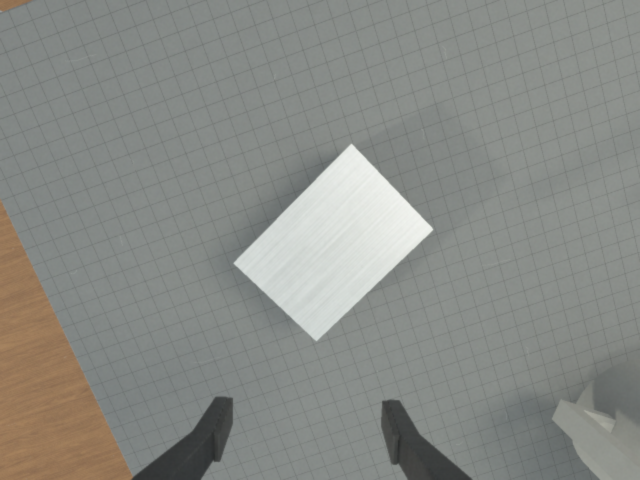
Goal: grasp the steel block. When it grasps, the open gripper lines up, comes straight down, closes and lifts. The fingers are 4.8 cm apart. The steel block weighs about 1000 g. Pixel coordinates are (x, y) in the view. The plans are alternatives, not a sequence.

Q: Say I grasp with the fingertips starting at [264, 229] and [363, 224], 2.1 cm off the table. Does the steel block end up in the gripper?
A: No.

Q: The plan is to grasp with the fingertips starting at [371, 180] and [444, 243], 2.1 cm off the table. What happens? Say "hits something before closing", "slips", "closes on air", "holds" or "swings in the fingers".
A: hits something before closing
